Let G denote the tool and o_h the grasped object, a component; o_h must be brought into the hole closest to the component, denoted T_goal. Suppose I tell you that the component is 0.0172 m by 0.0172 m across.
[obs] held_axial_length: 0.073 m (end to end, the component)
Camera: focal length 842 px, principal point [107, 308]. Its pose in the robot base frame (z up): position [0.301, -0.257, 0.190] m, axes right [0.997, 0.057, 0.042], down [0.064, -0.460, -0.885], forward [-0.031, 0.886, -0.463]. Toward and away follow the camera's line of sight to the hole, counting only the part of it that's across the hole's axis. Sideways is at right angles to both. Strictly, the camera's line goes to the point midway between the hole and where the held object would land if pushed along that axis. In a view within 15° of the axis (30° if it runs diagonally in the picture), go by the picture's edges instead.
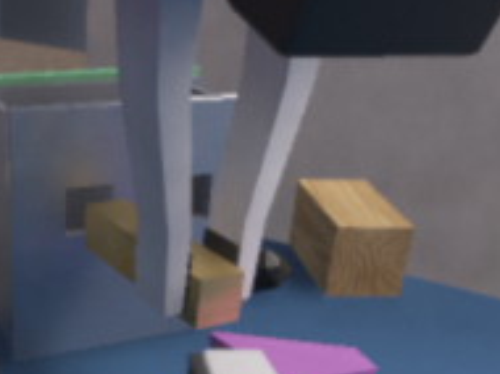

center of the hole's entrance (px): [89, 210]
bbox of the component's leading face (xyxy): [84, 198, 125, 246]
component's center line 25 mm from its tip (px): [139, 246]
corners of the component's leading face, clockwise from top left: [86, 204], [125, 198], [122, 240], [84, 246]
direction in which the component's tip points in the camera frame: [-0.51, -0.42, 0.75]
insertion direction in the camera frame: [-0.40, -0.44, 0.80]
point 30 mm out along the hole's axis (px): [121, 239]
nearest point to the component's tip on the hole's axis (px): [96, 217]
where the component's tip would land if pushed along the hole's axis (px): [97, 216]
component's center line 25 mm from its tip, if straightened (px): [132, 247]
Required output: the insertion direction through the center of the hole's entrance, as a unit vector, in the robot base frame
[-0.45, 0.89, 0.00]
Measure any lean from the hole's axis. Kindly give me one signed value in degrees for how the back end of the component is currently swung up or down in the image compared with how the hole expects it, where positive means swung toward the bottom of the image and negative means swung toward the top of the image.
-5°
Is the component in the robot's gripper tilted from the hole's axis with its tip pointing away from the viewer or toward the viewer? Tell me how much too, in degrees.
5° toward
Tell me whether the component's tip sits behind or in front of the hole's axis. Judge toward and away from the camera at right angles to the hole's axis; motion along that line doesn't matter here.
behind
